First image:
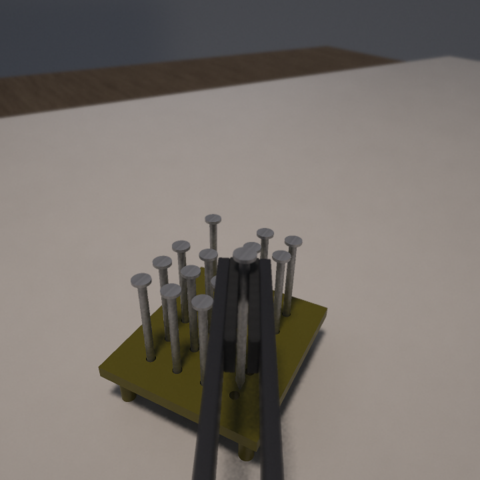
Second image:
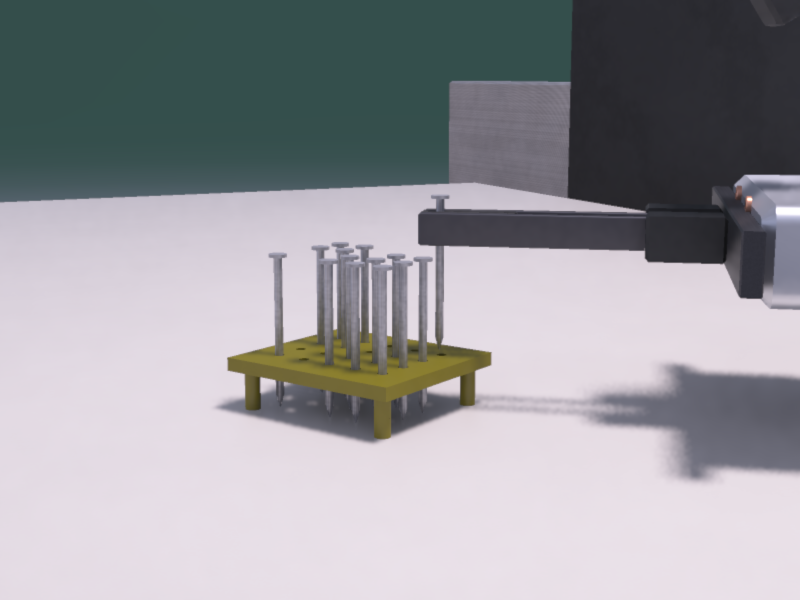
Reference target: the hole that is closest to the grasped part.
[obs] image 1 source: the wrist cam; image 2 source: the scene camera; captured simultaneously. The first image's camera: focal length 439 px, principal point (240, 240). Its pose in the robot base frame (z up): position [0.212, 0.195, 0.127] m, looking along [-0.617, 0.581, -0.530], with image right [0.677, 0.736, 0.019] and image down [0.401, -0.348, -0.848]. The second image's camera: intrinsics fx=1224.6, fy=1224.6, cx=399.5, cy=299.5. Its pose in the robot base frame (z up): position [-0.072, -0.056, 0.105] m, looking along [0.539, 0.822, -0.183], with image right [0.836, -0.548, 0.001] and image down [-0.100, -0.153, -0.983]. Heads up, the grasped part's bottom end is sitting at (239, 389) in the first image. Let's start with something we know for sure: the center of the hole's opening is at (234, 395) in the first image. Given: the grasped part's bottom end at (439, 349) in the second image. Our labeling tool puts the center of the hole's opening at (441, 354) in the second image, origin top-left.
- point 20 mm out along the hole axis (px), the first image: (235, 347)
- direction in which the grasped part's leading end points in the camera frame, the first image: [-0.03, 0.85, 0.53]
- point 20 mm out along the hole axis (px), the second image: (442, 292)
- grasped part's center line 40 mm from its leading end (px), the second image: (440, 224)
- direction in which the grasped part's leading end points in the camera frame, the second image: [0.00, 0.98, 0.18]
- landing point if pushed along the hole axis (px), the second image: (439, 353)
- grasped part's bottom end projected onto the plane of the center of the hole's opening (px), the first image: (239, 392)

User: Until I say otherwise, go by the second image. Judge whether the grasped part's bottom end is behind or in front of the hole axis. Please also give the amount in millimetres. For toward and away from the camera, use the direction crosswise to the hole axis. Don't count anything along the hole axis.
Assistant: behind, 2 mm
